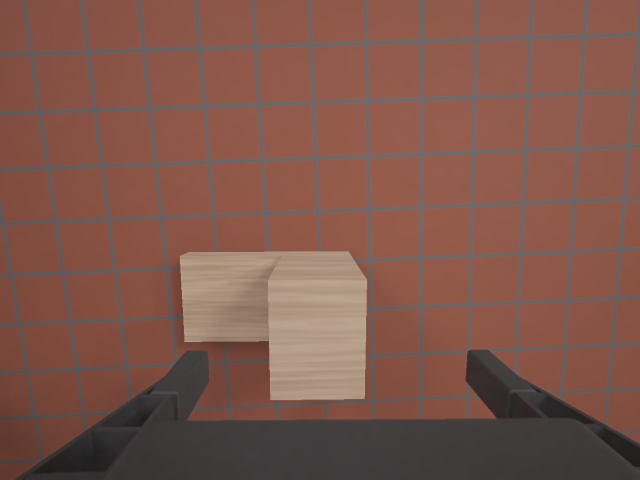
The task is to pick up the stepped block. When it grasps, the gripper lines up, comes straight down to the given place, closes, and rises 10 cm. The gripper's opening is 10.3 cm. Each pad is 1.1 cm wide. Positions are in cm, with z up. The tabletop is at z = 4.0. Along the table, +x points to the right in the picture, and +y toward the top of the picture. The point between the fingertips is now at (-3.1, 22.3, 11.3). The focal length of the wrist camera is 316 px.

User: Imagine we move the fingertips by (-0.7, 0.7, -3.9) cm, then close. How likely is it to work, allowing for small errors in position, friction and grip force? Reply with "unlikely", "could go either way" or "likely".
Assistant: likely

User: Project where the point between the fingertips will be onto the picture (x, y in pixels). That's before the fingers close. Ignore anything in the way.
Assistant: (319, 314)
